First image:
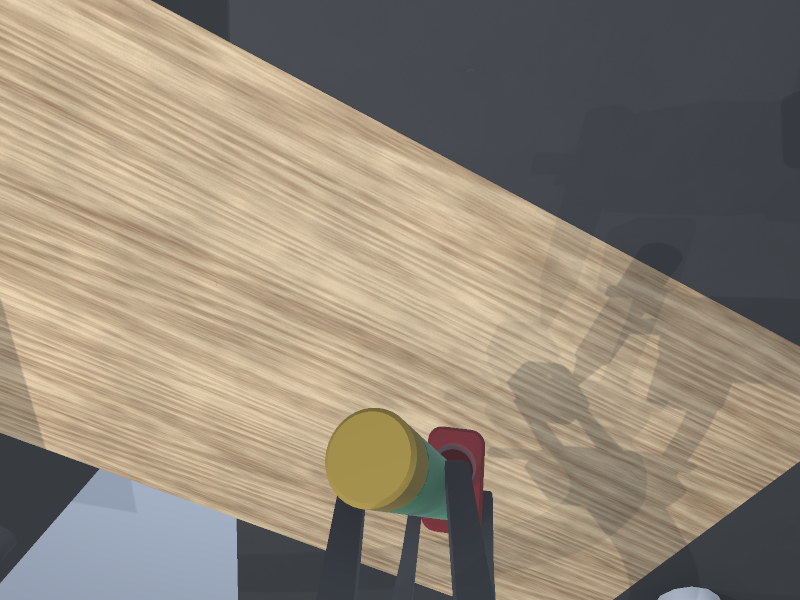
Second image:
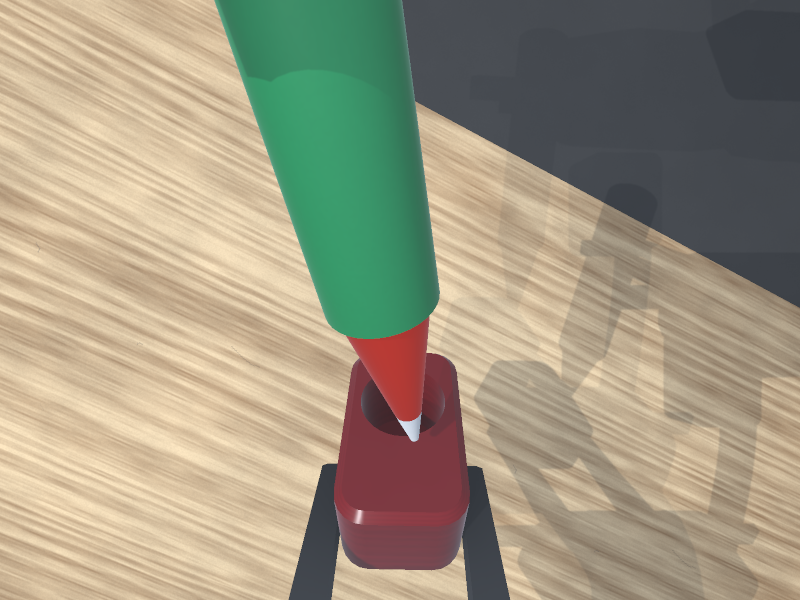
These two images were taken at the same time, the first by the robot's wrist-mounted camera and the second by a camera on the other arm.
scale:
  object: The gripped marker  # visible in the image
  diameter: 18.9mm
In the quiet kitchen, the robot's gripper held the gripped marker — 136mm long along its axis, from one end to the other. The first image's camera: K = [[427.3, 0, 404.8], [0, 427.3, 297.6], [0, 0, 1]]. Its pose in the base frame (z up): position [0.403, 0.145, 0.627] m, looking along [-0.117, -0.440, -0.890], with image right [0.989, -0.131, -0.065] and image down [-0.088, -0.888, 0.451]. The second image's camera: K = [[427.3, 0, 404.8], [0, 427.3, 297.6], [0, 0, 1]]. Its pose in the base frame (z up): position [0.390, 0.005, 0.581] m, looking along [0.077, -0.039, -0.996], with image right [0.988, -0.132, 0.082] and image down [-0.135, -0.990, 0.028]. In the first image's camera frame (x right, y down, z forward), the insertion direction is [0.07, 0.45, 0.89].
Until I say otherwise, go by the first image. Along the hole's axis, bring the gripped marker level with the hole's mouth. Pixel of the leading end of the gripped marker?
x=457, y=499

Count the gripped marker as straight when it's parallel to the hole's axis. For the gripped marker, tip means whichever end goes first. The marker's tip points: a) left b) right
b

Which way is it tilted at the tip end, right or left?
right

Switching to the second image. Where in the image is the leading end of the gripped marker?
x=414, y=437

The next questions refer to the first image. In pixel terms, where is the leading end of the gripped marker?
x=458, y=498

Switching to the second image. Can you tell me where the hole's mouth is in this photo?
x=403, y=399

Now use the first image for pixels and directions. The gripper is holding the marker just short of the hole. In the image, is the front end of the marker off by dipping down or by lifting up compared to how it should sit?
down

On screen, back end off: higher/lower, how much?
Higher, 2°

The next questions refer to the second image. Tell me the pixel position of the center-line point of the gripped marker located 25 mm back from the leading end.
x=395, y=356

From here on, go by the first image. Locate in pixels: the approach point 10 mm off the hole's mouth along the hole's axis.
x=455, y=463

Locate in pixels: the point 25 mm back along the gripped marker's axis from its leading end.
x=450, y=494

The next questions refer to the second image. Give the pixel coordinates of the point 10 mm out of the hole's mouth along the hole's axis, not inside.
x=403, y=372

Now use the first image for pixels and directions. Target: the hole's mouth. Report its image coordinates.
x=454, y=465

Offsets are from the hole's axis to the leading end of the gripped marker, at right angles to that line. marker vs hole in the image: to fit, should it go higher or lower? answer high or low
high

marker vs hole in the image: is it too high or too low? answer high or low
low

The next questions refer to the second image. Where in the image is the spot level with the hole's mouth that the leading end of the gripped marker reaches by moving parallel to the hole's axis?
x=413, y=452

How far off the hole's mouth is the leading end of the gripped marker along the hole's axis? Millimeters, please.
5.8 mm

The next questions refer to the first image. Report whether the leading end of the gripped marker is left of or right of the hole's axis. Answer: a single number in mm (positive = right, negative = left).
0.7
